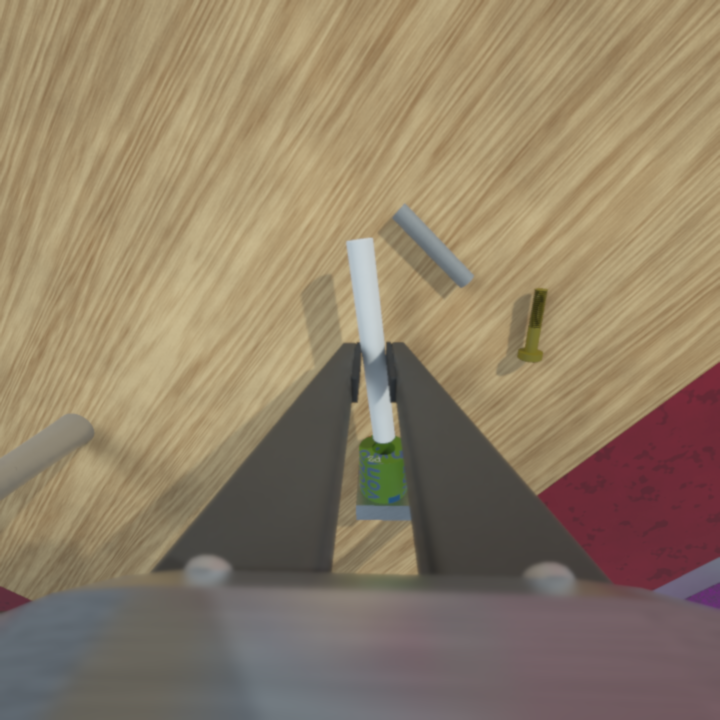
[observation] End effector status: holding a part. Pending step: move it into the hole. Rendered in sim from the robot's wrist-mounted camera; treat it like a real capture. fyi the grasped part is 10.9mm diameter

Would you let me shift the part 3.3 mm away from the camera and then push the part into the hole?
Not yet. Tilt the part's back end 7 degrees right, pivoting on its tip. Then make that move, and guide it straight in.
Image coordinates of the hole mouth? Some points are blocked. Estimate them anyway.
[383, 447]
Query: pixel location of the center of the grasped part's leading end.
[384, 436]
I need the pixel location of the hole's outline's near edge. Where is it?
[383, 455]
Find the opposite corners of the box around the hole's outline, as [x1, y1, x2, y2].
[372, 440, 395, 455]
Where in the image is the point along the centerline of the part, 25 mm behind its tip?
[378, 392]
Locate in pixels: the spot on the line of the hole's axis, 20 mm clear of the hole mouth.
[383, 414]
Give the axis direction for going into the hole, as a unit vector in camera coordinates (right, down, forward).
[0.02, 0.93, 0.37]
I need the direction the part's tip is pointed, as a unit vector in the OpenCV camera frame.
[0.13, 0.93, 0.35]
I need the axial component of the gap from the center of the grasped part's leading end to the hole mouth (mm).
9.3 mm
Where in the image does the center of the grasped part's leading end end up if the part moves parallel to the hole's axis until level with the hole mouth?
[383, 451]
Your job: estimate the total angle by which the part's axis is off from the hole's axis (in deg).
7 degrees
